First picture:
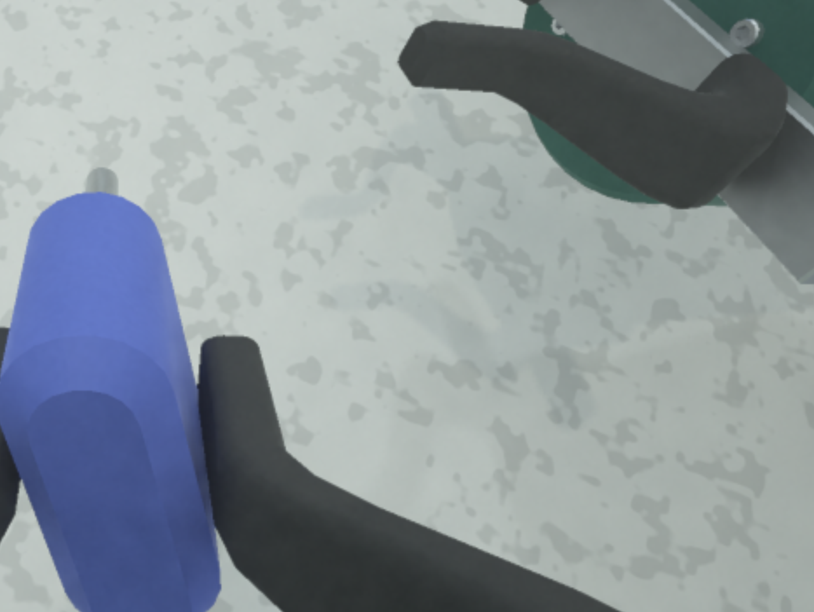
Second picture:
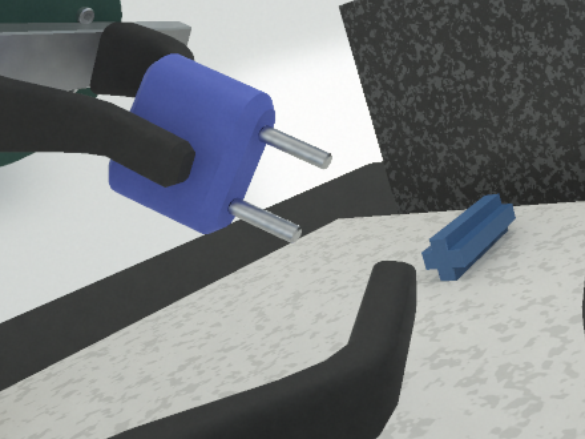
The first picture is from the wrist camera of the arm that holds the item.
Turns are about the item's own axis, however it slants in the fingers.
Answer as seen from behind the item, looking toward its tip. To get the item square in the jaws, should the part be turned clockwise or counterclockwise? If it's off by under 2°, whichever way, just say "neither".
Clockwise
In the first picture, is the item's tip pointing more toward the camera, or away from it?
Away
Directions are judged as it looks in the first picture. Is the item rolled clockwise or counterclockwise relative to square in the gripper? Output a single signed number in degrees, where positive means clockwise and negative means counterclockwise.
-15
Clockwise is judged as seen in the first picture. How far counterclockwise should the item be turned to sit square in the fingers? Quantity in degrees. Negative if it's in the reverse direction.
-15
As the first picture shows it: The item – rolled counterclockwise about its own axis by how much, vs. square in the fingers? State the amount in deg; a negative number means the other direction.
15
